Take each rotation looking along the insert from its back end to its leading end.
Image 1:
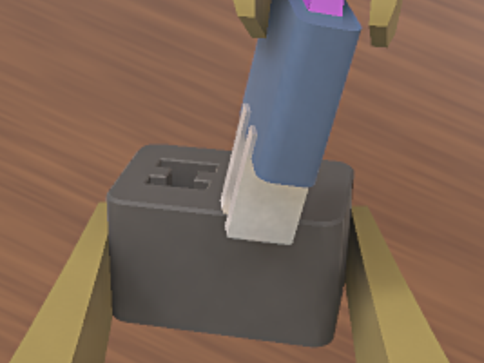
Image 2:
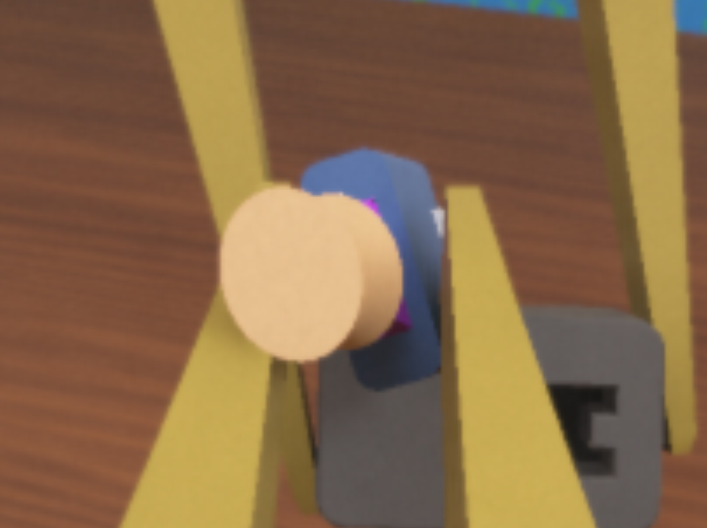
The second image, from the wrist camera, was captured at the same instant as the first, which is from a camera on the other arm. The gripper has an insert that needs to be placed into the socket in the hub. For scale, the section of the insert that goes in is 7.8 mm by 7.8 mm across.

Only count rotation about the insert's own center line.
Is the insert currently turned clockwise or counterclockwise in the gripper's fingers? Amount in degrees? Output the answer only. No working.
Counterclockwise, 18.1 degrees

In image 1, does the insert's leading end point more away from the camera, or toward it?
Away
